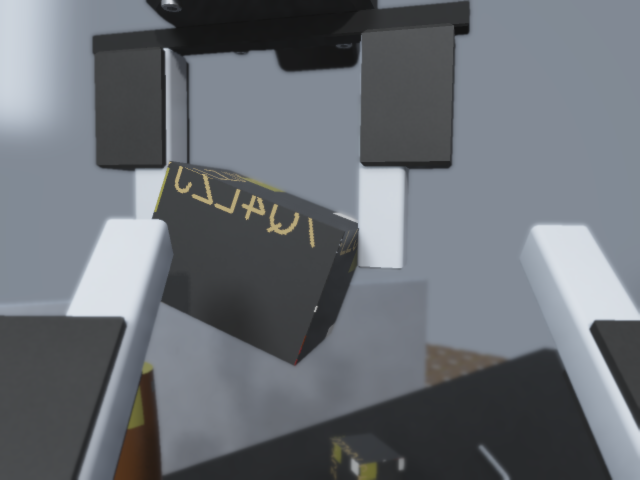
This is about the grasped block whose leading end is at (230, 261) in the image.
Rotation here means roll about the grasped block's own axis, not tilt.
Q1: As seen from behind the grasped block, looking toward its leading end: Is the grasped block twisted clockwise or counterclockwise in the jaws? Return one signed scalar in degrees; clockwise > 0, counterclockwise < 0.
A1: -20
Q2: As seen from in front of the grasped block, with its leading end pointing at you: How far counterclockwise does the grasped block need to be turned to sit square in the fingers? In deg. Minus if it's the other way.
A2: 20
